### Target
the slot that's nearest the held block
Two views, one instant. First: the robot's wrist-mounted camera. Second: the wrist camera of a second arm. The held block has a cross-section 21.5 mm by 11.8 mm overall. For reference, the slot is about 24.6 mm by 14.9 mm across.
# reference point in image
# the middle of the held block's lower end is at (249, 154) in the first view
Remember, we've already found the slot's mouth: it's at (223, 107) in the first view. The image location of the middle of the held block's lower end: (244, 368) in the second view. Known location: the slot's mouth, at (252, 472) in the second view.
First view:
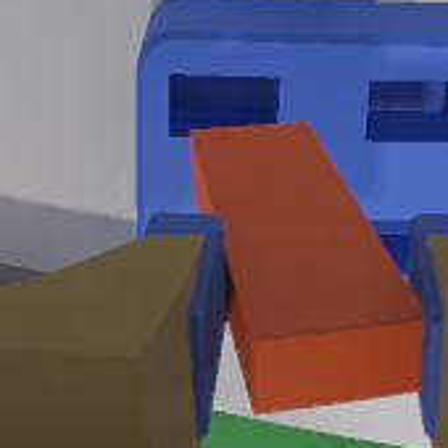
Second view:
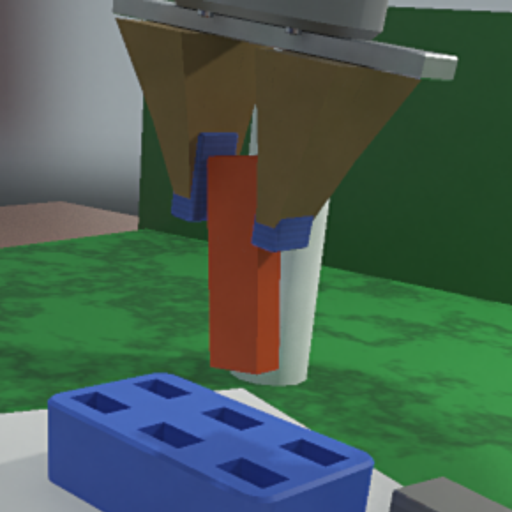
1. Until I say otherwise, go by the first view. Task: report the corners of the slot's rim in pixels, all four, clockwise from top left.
(169, 73), (280, 77), (277, 139), (168, 136)

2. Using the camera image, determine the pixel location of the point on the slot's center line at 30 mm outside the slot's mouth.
(224, 159)

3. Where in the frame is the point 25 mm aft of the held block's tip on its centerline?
(274, 214)

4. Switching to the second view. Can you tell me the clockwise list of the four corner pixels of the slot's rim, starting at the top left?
(214, 466), (242, 457), (290, 479), (262, 489)

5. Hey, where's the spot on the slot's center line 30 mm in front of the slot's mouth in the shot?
(260, 394)

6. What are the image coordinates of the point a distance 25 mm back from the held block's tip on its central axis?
(244, 294)

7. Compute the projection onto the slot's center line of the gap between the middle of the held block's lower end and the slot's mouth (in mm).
39

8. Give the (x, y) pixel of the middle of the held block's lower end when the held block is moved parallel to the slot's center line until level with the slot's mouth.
(234, 471)

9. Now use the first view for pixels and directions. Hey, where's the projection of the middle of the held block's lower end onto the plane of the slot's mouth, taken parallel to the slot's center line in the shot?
(244, 87)

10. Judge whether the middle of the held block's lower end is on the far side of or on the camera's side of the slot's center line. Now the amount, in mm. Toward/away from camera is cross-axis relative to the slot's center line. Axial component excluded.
4 mm to the camera's side

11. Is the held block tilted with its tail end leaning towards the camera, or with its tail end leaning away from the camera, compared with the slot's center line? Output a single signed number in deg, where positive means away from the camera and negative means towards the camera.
1

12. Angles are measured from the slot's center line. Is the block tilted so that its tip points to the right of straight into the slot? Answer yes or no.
no

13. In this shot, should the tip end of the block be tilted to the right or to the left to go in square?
It should be tilted to the right.

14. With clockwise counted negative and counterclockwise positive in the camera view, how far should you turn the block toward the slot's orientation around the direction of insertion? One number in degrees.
-3°

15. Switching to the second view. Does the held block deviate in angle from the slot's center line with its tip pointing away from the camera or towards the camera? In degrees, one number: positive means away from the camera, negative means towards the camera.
-5

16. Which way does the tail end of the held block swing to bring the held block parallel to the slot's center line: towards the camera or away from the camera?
towards
